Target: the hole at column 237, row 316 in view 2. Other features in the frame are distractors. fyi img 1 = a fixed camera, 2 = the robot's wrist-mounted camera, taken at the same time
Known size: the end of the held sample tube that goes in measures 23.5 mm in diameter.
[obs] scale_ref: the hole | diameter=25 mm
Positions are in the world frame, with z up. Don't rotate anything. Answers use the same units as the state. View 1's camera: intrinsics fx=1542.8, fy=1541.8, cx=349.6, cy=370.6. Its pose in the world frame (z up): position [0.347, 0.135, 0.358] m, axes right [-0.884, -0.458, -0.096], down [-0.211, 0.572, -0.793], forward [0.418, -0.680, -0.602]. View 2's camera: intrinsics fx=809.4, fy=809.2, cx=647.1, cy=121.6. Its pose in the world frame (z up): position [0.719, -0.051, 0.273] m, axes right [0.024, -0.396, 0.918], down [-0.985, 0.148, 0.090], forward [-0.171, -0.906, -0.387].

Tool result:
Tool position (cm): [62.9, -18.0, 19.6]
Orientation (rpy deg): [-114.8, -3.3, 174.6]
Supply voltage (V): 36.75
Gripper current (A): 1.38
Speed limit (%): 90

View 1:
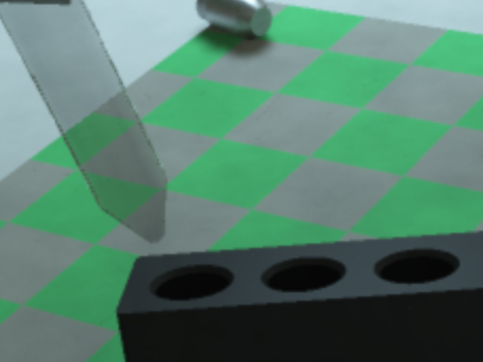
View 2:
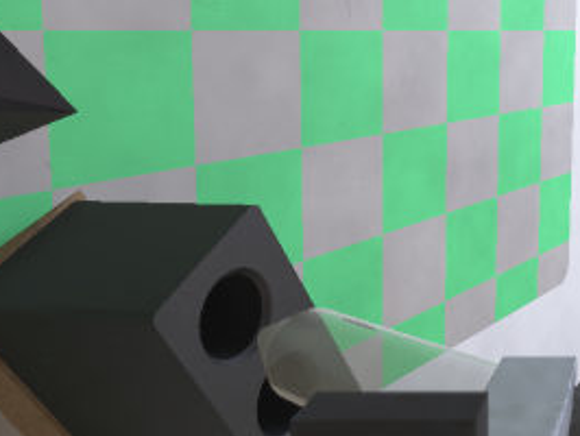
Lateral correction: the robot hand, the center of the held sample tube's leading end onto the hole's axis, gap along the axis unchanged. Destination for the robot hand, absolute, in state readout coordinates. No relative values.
[62.8, -19.4, 19.4]
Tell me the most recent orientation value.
[-114.8, -3.3, 174.6]
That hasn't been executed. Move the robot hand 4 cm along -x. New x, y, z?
[58.9, -18.0, 19.6]
